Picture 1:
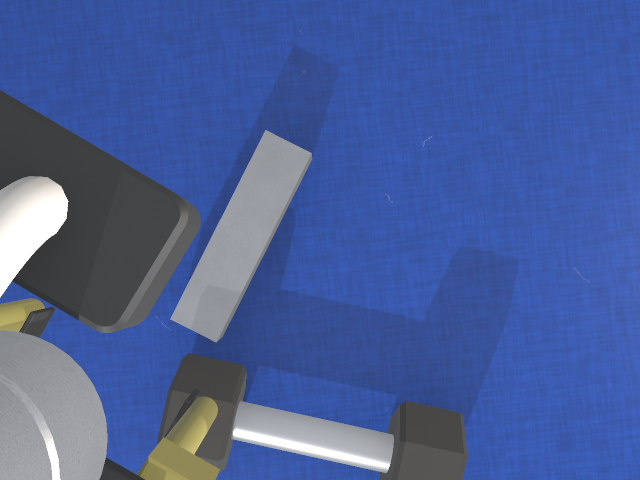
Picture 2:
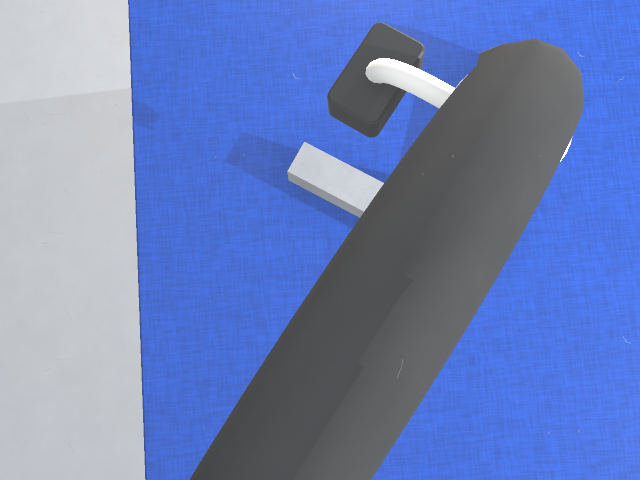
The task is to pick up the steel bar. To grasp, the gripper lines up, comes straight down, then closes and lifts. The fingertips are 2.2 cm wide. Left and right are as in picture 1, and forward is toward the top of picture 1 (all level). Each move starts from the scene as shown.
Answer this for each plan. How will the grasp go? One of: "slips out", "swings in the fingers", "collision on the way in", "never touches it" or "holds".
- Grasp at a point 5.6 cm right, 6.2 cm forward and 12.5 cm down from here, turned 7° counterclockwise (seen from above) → holds
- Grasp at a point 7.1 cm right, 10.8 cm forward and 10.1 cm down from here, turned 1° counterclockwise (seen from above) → never touches it
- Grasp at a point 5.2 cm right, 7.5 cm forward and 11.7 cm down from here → holds
